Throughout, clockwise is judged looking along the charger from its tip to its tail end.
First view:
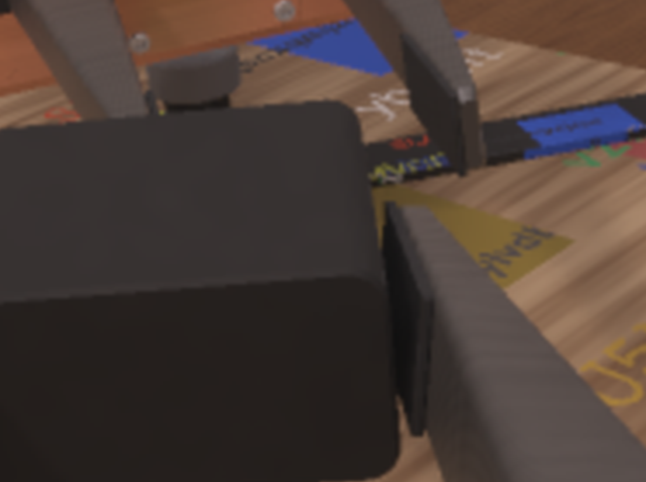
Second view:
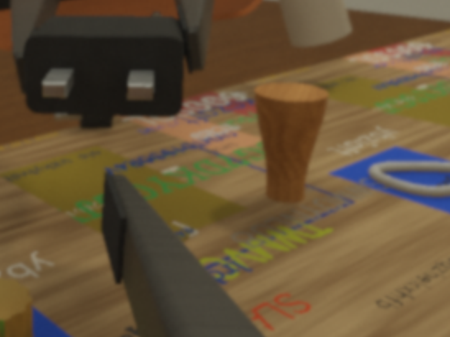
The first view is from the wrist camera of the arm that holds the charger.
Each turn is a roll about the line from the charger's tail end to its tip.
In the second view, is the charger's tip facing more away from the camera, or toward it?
Toward
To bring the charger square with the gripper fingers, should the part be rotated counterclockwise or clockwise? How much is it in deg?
9° counterclockwise
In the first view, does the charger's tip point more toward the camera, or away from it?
Away
